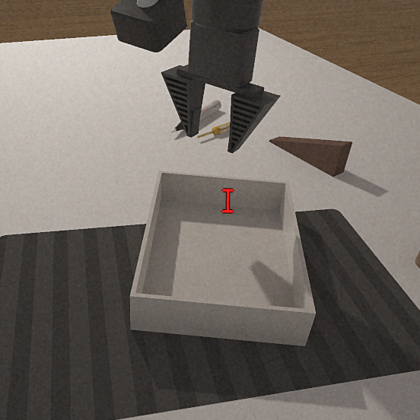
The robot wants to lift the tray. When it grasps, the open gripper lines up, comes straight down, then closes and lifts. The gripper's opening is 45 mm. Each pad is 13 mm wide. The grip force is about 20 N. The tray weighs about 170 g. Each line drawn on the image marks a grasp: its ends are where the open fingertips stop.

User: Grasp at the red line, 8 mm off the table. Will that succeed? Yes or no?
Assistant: Yes
